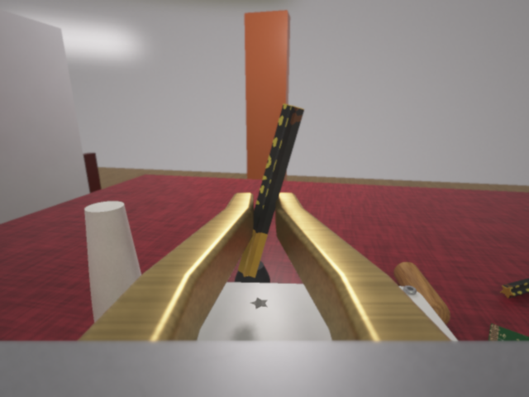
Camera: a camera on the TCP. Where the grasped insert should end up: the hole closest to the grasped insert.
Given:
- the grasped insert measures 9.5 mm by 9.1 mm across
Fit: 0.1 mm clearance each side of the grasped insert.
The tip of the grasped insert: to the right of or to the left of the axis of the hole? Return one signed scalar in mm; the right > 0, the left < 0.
-6.1
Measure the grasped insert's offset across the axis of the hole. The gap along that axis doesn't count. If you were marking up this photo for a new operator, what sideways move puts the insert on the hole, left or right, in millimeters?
Right, 6.1 mm
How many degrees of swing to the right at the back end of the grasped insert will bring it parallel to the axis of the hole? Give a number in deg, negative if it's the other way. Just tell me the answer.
-15
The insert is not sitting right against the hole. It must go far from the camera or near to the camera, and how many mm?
Near to the camera, by 2.0 mm.
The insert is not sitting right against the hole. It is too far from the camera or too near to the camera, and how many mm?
Too far from the camera, by 2.0 mm.
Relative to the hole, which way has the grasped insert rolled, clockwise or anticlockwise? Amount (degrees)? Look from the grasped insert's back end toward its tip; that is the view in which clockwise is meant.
2° anticlockwise
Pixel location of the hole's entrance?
[259, 303]
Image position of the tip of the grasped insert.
[247, 273]
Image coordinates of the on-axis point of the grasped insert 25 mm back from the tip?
[260, 228]
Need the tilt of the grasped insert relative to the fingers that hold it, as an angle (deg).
91
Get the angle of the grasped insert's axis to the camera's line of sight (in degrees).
60
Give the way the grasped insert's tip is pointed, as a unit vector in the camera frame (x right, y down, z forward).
[-0.26, 0.93, 0.27]
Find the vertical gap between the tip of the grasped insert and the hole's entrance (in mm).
16.2
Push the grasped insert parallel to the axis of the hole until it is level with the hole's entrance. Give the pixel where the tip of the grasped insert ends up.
[247, 300]
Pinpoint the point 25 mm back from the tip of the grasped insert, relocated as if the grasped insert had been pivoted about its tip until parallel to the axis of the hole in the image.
[246, 226]
